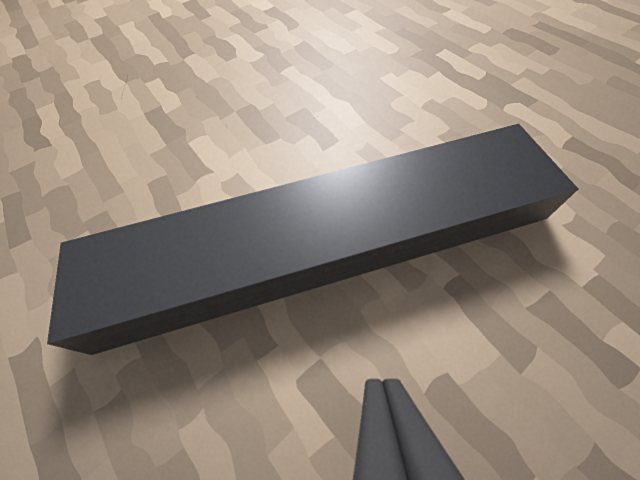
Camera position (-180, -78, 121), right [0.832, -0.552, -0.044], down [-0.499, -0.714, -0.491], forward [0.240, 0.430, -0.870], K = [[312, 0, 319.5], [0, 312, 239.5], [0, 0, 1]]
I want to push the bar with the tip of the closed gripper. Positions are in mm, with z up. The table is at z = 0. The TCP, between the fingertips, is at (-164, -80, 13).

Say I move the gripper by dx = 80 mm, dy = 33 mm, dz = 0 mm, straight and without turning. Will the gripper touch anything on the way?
Yes
